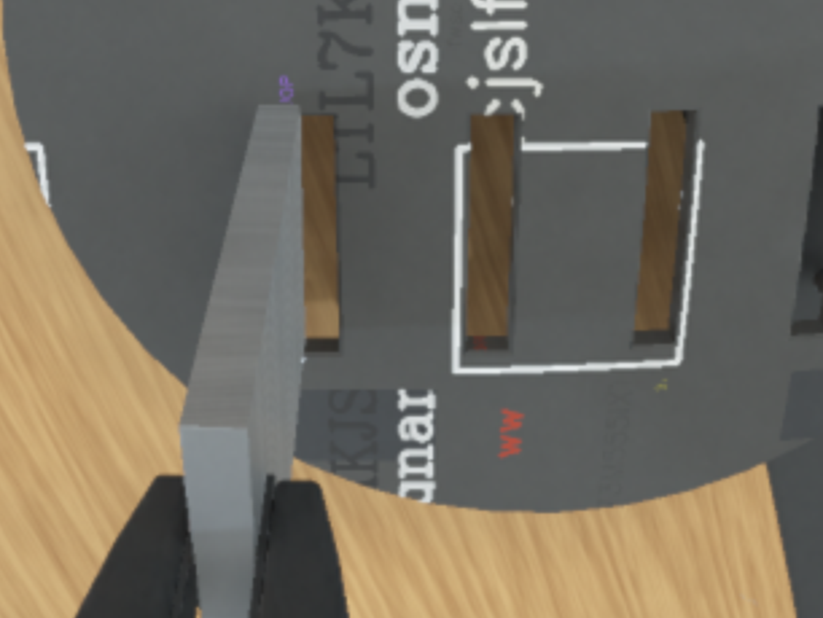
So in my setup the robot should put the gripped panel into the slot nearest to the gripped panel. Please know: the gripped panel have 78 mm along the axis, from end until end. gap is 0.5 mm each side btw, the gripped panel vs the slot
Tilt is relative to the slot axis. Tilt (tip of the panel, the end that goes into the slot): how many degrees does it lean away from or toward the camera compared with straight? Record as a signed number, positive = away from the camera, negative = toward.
-3°
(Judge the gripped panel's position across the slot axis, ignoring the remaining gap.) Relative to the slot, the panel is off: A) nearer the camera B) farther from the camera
A
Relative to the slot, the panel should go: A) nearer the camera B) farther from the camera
B
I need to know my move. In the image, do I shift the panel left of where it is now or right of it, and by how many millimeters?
Right of it, 5.2 mm
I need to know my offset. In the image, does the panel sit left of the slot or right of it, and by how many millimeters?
Left of it, 5.2 mm
